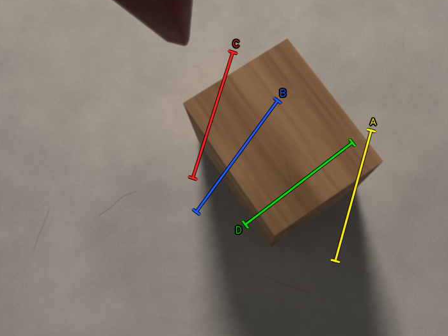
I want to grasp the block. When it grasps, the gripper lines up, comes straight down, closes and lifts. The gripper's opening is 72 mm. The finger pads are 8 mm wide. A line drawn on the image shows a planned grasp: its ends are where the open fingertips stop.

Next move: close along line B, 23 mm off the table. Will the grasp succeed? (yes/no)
no
